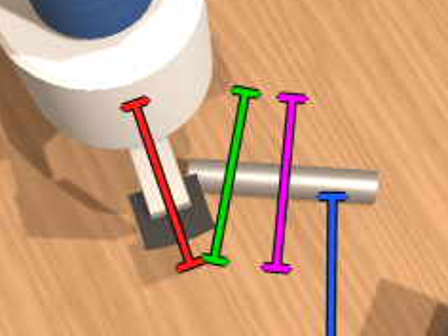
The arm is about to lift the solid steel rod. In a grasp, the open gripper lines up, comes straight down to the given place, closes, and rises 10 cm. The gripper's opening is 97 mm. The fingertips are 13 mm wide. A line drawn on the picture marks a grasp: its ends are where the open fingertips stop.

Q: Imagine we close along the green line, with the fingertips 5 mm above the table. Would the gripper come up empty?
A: No.
